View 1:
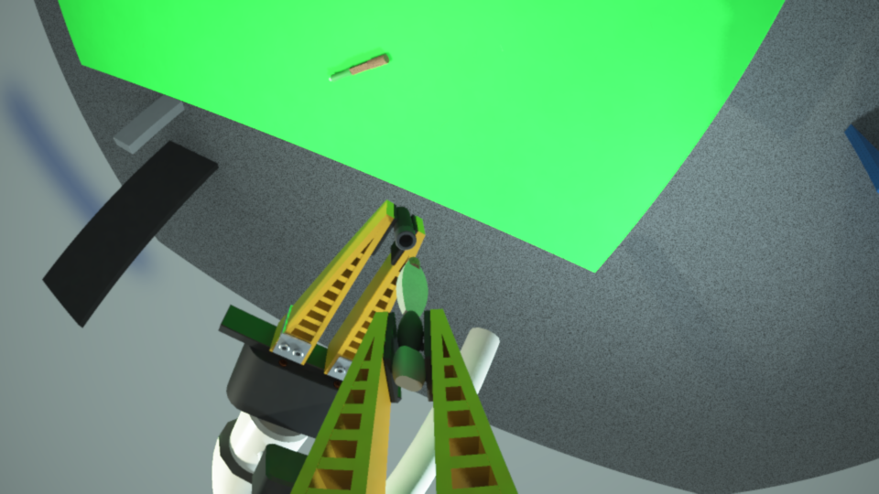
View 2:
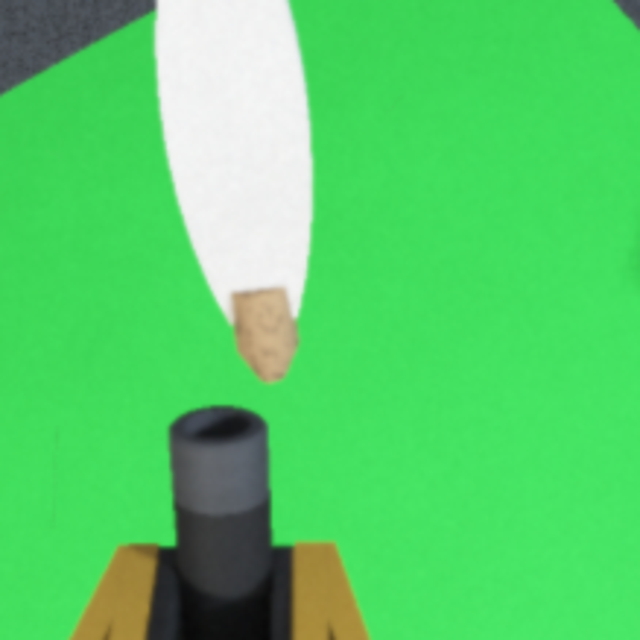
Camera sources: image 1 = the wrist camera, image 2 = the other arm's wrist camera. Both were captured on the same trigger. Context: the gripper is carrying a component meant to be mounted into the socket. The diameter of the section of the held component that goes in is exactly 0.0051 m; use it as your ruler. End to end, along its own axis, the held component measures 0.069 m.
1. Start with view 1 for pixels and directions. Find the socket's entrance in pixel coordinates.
(406, 240)
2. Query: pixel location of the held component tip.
(413, 259)
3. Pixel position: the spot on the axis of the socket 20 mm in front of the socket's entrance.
(410, 263)
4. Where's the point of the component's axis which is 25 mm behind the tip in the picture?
(412, 292)
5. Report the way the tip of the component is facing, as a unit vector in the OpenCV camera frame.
[-0.02, -0.42, 0.91]
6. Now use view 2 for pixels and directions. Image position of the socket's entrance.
(217, 424)
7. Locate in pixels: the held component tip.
(272, 376)
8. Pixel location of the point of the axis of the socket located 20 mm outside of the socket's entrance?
(207, 198)
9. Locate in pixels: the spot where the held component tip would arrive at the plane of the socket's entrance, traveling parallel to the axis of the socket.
(274, 441)
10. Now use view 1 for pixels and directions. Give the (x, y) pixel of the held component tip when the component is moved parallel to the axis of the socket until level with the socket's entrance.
(412, 252)
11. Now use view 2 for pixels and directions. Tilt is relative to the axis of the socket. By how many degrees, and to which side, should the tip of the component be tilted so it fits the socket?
6° to the left
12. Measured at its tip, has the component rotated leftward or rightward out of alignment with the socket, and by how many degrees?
Rightward, 6°
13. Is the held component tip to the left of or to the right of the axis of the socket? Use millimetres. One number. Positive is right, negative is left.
4.8
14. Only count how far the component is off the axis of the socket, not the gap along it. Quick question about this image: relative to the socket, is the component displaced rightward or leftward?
It's displaced rightward.
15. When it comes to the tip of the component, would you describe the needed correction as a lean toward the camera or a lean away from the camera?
Toward
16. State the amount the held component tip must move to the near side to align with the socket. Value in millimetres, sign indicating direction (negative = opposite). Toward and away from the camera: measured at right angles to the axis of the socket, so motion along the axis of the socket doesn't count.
-3.8
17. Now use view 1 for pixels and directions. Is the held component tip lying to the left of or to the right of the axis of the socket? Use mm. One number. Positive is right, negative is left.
1.3
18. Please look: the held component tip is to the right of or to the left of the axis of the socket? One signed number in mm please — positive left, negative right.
-1.3
